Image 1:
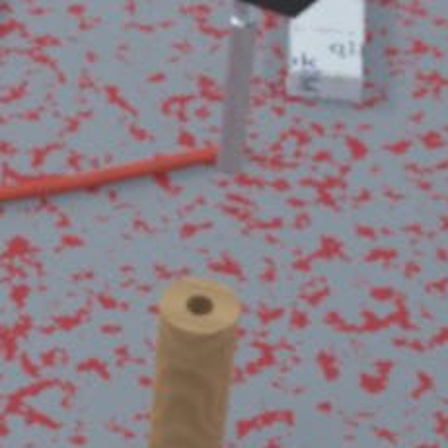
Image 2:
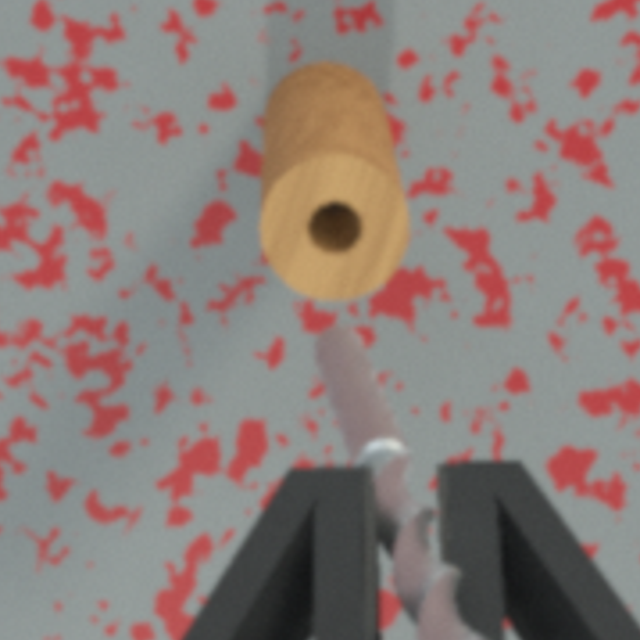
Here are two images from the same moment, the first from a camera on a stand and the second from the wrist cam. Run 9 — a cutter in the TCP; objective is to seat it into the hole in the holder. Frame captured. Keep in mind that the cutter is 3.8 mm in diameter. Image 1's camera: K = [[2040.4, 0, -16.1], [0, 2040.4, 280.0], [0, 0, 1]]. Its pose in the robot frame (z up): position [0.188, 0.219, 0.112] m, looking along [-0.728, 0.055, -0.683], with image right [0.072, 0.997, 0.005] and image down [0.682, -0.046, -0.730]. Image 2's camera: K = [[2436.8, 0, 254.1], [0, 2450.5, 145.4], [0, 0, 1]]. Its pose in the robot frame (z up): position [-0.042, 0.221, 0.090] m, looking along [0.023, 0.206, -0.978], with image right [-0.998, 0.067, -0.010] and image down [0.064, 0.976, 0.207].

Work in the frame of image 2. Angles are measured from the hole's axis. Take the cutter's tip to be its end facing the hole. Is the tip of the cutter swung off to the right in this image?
No.
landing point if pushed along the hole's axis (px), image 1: (214, 306)
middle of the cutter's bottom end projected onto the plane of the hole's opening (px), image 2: (329, 253)
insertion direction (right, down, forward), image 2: [0.01, -0.21, 0.98]
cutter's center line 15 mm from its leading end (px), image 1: (238, 85)

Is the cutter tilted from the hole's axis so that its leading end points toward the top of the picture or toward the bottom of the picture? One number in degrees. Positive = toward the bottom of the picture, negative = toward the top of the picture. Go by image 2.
0
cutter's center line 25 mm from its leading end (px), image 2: (382, 463)
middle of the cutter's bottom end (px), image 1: (229, 170)
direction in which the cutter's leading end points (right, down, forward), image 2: [-0.08, -0.21, 0.97]
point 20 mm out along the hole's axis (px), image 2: (340, 290)
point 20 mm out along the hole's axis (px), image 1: (210, 210)
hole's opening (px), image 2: (334, 228)

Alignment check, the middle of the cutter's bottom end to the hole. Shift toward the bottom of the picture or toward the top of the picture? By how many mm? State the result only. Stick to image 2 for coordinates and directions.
2 mm up

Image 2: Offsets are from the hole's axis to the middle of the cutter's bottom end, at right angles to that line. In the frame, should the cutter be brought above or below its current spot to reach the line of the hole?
Above
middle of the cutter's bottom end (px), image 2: (337, 348)
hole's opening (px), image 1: (200, 304)
